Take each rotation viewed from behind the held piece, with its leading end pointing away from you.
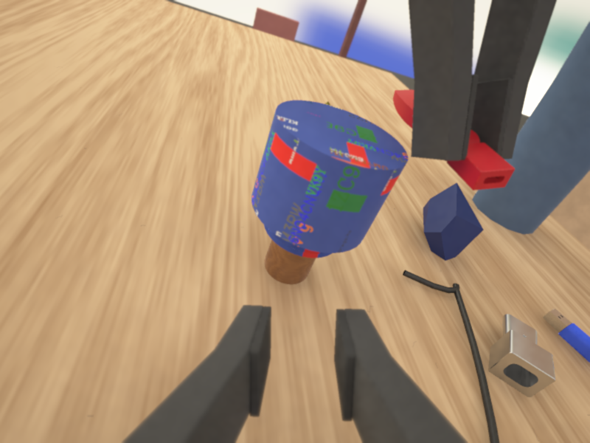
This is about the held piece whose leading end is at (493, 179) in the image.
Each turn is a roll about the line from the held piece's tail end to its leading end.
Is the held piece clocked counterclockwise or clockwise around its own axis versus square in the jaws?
clockwise
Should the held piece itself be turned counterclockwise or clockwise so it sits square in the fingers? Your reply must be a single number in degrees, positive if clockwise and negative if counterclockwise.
-9.0
